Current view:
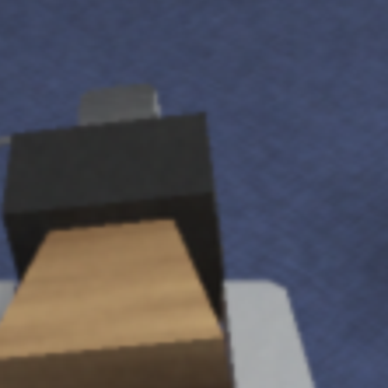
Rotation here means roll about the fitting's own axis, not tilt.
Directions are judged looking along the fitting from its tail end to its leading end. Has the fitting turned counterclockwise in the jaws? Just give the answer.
yes

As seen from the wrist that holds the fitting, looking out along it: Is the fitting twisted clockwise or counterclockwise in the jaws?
counterclockwise
